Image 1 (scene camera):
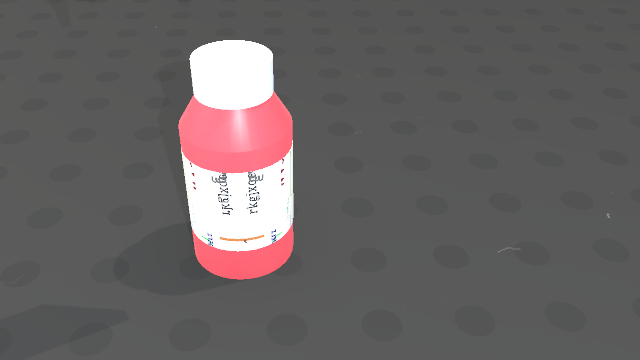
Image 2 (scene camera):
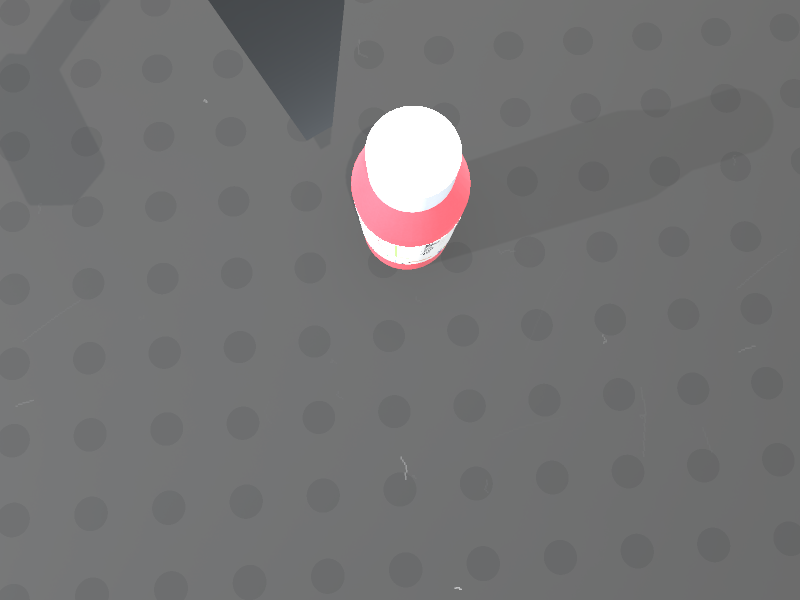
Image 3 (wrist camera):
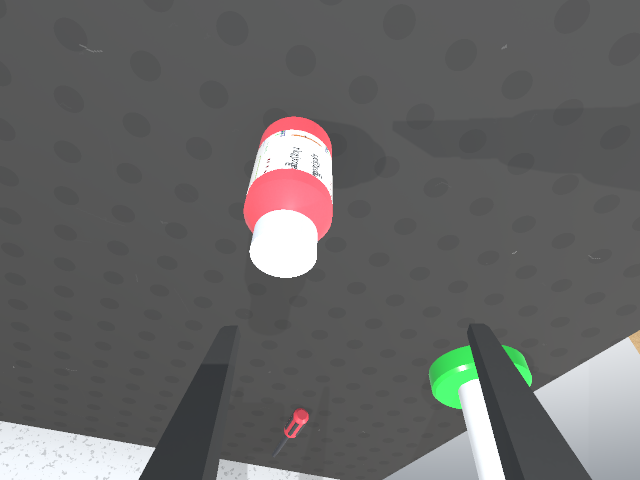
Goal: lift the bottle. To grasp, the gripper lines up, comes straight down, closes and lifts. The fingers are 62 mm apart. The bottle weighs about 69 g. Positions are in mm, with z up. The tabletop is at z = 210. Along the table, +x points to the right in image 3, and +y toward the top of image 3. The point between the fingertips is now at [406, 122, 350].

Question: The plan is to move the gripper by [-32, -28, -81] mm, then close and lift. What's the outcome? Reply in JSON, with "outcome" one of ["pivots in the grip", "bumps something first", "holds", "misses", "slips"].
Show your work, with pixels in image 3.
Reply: Open fingertips: [208, 217] and [340, 215]
Their height above the table: 59 mm
Way in: clear.
The fingers overlap it by 26 mm from their tips.
Width at the pads: 40 mm
Once gripped, the pads press on it head-on.
Weight: about 69 g
Center of mass: [291, 188], 1 mm horizontally from the middle of where it's gripped
The pads can hold that.
Answer: {"outcome": "holds"}

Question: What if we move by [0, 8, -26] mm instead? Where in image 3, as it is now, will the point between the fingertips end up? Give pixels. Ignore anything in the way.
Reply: [350, 240]

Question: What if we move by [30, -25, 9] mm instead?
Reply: [452, 406]

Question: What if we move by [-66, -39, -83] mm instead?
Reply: [206, 231]
